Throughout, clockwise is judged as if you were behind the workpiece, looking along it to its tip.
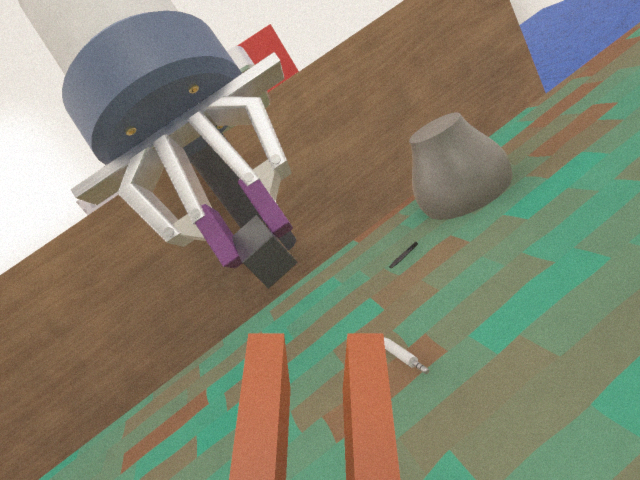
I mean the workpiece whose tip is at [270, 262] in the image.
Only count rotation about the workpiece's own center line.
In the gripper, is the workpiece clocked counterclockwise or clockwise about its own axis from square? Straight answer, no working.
Clockwise
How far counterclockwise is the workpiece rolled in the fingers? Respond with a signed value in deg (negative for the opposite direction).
-6
